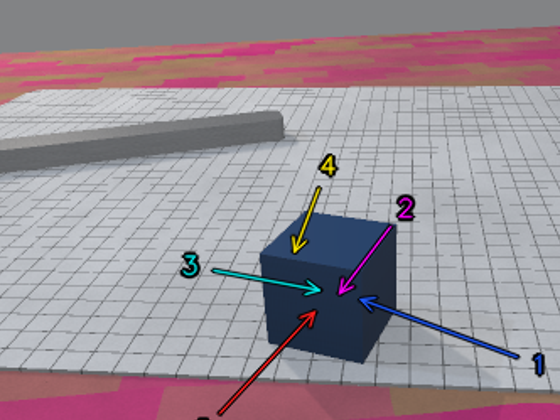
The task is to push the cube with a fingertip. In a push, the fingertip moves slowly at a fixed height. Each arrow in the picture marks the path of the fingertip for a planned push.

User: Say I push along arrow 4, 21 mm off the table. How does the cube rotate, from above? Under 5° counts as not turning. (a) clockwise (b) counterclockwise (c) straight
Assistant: b
